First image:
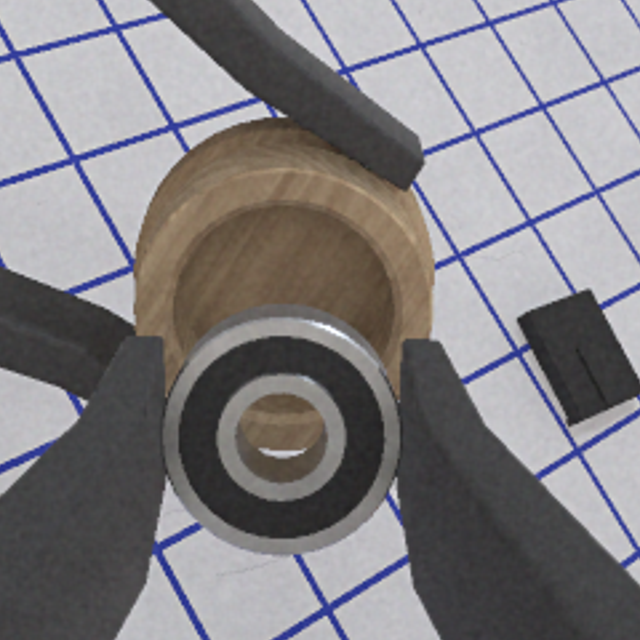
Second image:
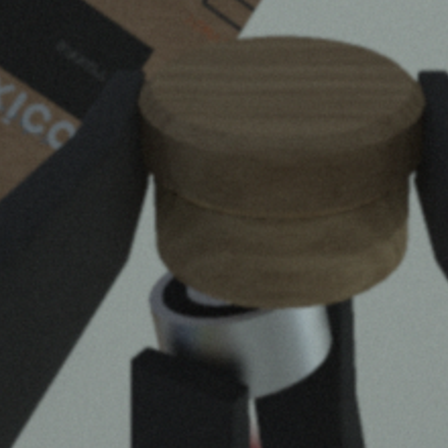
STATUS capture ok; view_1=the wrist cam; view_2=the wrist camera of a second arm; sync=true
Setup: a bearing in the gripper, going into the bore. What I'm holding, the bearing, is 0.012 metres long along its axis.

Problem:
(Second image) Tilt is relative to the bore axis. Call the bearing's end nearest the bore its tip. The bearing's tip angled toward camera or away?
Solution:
away
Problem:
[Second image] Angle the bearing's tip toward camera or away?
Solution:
toward
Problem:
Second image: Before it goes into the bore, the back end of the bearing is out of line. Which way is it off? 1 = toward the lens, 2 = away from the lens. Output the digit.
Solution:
1
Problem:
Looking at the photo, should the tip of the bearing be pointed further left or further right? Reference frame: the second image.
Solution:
It should be pointed further right.
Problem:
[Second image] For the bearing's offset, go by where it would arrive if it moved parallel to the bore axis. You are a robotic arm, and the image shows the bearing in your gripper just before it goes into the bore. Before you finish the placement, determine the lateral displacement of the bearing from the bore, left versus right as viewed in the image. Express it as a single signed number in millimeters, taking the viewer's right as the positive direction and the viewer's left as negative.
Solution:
-7.1 mm
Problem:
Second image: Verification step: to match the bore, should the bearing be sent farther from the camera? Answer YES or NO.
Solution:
NO
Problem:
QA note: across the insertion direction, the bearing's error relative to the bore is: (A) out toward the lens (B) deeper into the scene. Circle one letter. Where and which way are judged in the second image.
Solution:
B
